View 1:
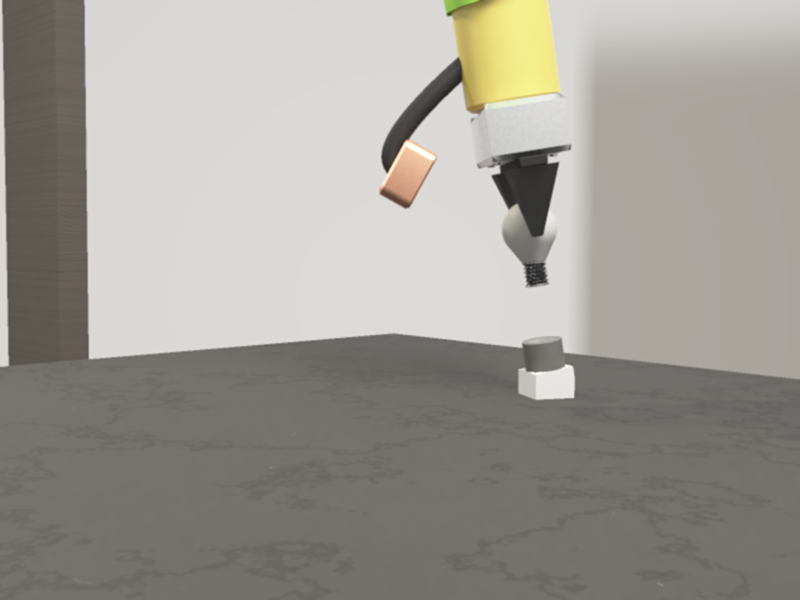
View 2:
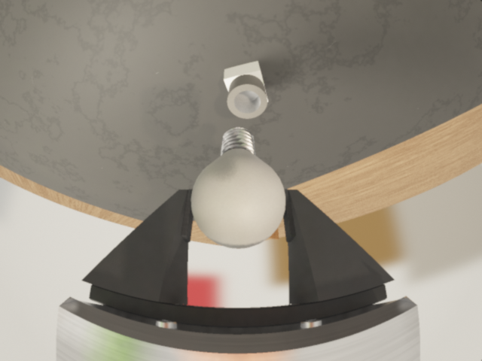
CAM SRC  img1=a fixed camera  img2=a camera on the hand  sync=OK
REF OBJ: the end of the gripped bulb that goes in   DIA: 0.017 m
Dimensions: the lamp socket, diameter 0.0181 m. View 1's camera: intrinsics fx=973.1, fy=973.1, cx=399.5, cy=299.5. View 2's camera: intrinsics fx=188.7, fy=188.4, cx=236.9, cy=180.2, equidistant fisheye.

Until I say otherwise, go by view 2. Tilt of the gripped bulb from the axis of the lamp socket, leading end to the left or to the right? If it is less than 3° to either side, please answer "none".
none
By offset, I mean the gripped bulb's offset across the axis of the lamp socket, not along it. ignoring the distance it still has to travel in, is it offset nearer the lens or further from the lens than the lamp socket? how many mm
further from the lens, 1 mm
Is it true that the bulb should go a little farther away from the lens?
No
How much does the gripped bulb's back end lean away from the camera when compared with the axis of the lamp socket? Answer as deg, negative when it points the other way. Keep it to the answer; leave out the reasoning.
0
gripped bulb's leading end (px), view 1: (537, 285)
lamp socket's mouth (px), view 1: (541, 340)
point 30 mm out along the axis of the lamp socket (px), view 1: (535, 297)
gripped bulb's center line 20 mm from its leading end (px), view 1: (533, 256)
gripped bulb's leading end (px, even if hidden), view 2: (238, 138)
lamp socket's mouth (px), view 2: (247, 102)
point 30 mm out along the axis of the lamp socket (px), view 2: (248, 127)
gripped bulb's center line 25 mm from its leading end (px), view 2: (238, 174)
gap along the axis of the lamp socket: 39 mm
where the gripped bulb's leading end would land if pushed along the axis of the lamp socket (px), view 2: (239, 103)
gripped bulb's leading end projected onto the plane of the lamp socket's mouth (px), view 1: (544, 341)
